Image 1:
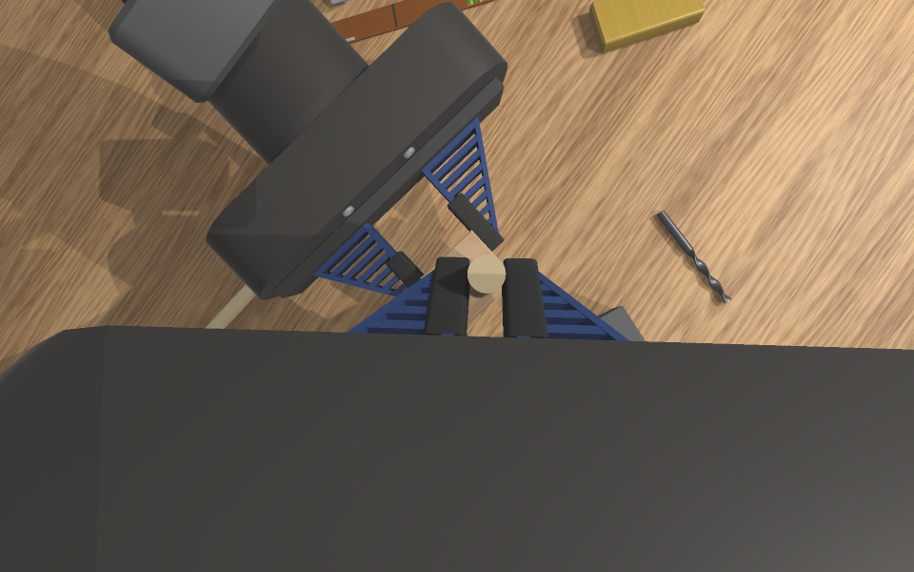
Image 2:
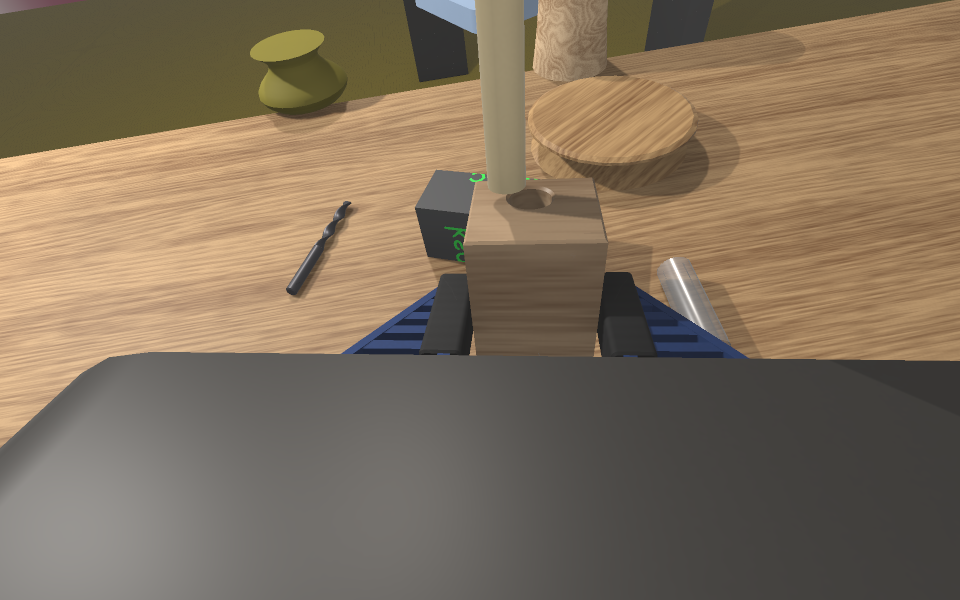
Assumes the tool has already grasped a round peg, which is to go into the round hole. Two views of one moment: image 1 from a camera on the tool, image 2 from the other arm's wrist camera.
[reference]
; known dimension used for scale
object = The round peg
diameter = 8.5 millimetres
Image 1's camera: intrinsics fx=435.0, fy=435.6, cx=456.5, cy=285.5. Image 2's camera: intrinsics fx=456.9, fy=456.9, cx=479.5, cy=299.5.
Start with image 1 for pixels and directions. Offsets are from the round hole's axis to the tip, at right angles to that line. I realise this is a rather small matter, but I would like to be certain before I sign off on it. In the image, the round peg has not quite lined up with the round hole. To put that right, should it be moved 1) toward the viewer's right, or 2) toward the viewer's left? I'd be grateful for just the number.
2
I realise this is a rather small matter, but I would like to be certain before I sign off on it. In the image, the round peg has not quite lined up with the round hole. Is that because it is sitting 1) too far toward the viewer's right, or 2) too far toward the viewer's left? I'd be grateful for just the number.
1
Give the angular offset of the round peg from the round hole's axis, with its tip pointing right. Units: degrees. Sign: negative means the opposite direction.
0
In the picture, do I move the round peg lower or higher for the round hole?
Move it lower in the picture.
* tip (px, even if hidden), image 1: [485, 275]
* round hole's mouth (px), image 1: [477, 285]
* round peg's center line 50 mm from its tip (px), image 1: [485, 274]
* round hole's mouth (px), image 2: [530, 196]
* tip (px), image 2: [506, 185]
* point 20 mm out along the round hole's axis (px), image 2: [530, 107]
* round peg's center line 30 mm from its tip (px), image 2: [500, 33]
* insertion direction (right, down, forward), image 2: [0.08, 0.75, 0.66]
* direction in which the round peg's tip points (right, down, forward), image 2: [0.08, 0.75, 0.66]
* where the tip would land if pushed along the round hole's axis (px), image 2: [507, 199]
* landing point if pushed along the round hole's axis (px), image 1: [485, 275]
